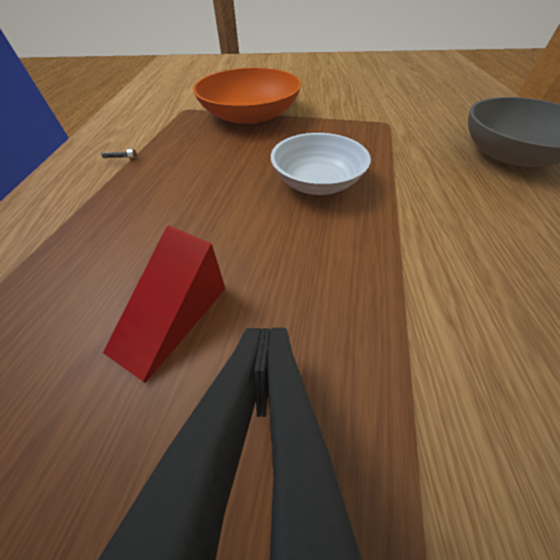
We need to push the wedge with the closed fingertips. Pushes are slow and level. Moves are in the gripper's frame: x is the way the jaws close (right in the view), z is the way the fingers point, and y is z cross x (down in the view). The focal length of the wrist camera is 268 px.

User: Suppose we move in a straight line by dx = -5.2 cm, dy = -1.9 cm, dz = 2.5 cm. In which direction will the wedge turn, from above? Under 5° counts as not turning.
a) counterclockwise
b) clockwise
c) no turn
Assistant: c

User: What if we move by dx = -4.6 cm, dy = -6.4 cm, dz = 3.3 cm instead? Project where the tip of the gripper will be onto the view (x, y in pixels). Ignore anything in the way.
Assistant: (188, 220)

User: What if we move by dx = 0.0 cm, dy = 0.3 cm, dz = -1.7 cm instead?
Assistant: (264, 370)
